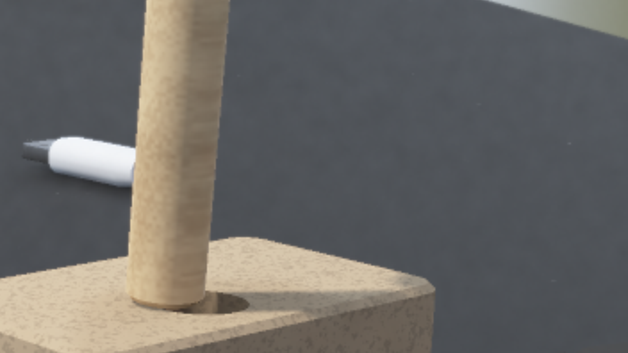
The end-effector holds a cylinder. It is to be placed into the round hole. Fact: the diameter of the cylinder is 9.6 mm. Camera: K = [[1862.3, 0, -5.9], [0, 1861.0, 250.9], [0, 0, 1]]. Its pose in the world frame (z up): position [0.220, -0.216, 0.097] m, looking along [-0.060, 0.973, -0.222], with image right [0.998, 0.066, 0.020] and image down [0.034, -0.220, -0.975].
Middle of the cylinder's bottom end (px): (164, 299)
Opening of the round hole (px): (199, 302)
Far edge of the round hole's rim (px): (199, 290)
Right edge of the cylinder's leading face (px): (197, 301)
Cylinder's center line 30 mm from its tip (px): (183, 55)
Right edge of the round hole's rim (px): (249, 304)
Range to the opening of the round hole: 22.9 cm
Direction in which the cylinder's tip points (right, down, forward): [-0.05, 0.96, 0.27]
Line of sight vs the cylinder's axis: 73°
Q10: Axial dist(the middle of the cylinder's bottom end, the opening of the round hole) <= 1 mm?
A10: Yes
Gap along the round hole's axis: 0.4 mm
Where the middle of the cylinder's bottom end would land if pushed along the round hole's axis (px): (164, 302)
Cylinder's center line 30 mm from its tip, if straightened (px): (174, 53)
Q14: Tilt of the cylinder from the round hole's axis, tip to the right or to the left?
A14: Left
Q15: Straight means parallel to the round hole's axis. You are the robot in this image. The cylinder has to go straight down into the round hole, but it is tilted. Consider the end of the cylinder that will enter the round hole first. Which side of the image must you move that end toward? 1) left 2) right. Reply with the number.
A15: 2
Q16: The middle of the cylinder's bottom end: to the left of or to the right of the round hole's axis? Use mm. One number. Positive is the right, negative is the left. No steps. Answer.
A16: -4.3
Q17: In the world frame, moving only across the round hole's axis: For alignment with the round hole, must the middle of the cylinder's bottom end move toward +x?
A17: Yes
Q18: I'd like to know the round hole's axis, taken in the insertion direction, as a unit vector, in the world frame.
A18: [0.00, 0.00, -1.00]
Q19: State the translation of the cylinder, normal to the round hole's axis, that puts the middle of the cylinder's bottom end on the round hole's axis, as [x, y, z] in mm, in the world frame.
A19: [4.3, 0.6, 0.0]
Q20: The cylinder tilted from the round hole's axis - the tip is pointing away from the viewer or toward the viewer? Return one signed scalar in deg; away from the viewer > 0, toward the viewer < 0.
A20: 2
